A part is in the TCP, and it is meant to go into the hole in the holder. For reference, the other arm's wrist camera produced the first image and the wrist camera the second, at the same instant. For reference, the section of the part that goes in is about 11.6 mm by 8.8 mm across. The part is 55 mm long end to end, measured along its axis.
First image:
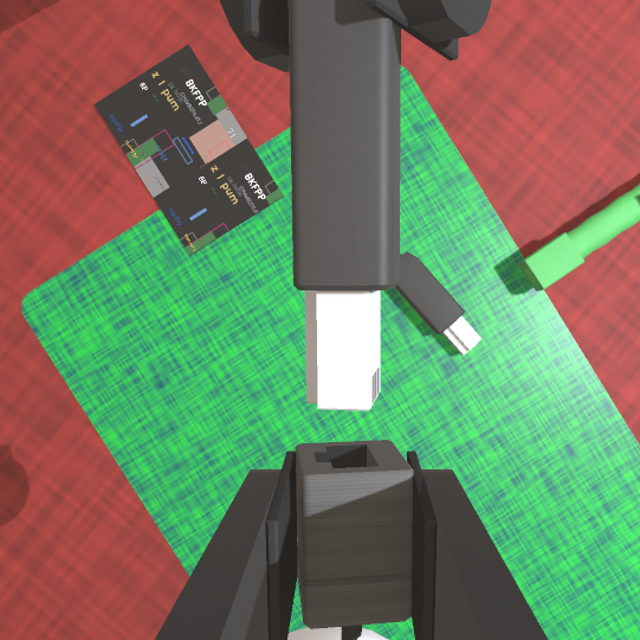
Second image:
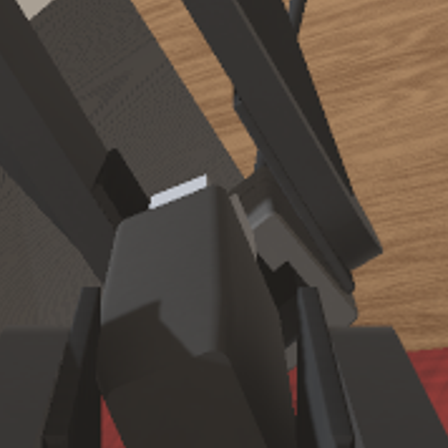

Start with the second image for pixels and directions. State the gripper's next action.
Twist the part 16 degrees anticlockwise, as seen from its tail end. Move the part 7.0 mm to the right and 13.4 mm away from the viewer. Then push it straight in.
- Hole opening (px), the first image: (350, 455)
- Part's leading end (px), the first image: (350, 401)
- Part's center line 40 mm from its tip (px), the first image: (349, 86)
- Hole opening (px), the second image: (264, 305)
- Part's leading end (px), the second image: (199, 231)
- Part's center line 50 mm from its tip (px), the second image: (197, 421)
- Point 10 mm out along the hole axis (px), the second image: (268, 335)
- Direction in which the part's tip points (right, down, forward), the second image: [-0.03, -0.17, 0.99]
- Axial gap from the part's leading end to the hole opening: 12.1 mm
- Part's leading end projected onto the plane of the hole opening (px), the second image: (199, 202)
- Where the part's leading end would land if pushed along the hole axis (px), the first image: (351, 488)
